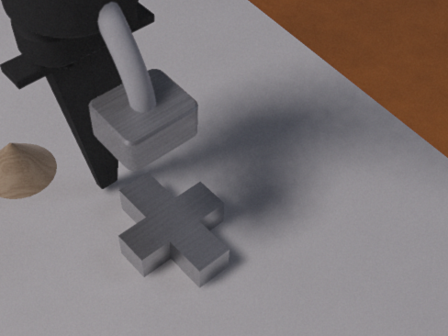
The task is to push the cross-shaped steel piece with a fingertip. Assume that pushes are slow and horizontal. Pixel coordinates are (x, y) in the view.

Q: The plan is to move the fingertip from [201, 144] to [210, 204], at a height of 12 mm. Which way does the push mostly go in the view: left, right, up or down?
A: down

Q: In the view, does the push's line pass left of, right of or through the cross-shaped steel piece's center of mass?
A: Right of it

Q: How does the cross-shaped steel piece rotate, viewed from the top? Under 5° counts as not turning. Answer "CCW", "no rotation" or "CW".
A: CW
